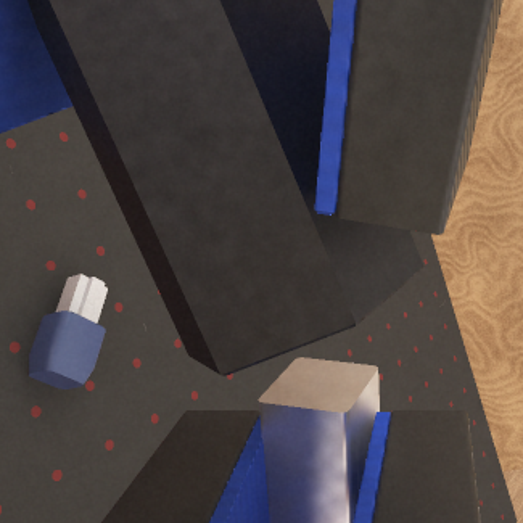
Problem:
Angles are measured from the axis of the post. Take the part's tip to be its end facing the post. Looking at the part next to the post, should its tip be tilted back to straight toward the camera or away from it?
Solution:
Its tip should be tilted back away from the camera.
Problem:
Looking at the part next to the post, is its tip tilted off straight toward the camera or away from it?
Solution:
Its tip is tilted off toward the camera.
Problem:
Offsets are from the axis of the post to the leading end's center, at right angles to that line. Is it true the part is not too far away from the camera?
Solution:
Yes
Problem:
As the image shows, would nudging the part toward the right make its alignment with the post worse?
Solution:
No
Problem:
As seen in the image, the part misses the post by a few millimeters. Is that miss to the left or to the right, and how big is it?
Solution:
To the left, 0.8 mm
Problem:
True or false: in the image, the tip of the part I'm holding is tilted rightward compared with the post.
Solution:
True
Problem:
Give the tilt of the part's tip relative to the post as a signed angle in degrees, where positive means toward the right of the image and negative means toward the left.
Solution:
+19°
